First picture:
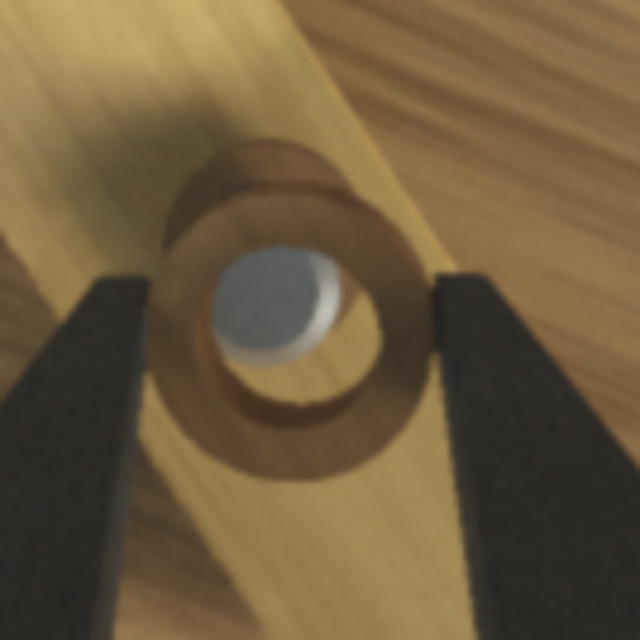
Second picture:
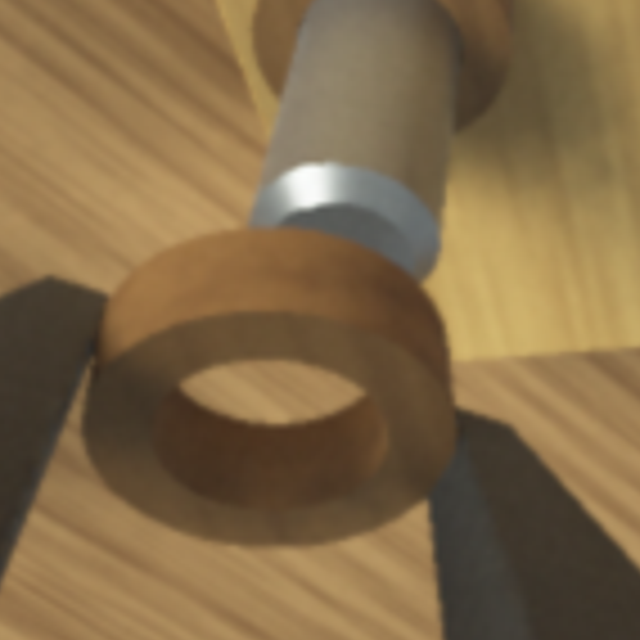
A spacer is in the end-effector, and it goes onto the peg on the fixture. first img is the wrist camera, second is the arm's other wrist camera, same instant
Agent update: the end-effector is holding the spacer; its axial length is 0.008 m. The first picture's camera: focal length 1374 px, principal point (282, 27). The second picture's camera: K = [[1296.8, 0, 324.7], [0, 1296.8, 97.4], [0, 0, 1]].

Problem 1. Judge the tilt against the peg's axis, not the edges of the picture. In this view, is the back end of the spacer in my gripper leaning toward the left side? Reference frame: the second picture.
No
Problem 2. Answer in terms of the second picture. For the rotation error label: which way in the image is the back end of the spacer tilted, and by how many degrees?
Right, 8°
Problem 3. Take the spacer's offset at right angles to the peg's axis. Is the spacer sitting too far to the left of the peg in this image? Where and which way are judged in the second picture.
Yes
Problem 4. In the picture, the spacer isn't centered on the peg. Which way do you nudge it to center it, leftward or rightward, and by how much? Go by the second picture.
Rightward, 3.5 mm
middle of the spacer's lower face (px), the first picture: (297, 316)
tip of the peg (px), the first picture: (261, 294)
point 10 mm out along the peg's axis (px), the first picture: (259, 314)
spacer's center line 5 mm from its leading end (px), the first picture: (290, 330)
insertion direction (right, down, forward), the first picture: [0.01, 0.00, 1.00]
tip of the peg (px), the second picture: (340, 256)
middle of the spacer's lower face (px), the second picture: (273, 351)
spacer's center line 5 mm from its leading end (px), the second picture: (270, 406)
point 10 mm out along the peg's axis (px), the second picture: (322, 351)
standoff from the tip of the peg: 11.4 mm
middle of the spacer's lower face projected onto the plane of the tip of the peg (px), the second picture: (298, 243)
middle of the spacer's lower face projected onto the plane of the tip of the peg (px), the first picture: (296, 293)
